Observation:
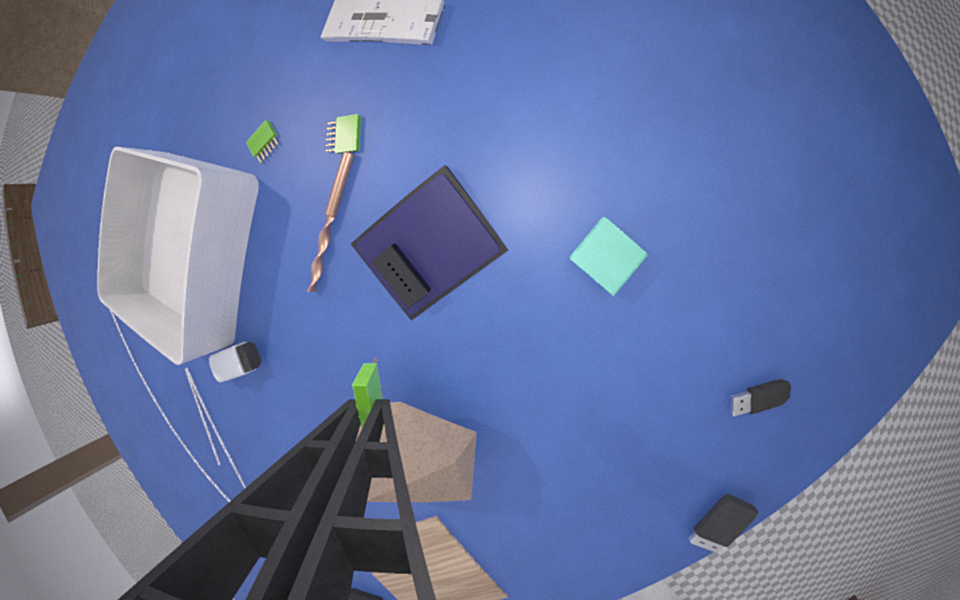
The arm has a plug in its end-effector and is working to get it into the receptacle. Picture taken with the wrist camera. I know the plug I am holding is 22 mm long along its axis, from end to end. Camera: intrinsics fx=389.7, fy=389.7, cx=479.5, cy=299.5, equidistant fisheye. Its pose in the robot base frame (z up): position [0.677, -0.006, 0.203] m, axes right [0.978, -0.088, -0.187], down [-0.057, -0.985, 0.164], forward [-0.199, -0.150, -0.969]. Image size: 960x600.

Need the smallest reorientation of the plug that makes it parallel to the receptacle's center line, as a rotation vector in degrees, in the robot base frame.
[0, -6, -1]
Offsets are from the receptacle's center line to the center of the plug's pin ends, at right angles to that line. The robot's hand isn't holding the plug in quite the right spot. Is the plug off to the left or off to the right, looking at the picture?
It's off to the right.
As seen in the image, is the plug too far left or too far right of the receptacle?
Too far right
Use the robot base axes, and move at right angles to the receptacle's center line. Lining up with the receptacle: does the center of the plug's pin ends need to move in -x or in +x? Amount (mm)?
-x, 10.9 mm
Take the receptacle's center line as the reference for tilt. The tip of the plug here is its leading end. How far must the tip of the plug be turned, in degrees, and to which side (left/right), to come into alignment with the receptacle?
7 degrees, right
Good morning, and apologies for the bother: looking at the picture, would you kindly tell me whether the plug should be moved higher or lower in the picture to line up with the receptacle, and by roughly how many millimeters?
Higher, by 18.9 mm
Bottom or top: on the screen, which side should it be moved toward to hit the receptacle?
top
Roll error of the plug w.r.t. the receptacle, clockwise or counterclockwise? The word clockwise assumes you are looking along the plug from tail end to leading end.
Clockwise
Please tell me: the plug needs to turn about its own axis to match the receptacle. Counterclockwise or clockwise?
Counterclockwise
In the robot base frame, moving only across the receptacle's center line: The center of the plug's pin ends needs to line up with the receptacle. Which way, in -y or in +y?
+y
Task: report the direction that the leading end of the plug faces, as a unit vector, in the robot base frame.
[-0.20, 0.15, -0.97]
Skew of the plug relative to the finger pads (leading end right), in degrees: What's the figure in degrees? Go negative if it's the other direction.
+1
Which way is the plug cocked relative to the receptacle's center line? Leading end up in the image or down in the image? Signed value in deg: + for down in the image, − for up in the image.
0
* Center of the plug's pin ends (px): (379, 381)
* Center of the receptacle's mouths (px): (399, 277)
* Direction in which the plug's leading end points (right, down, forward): [-0.03, -0.29, 0.96]
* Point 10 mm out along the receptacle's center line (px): (393, 282)
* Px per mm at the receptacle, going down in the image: 1.9
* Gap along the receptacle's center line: 75.4 mm
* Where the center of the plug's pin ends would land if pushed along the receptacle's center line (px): (425, 312)
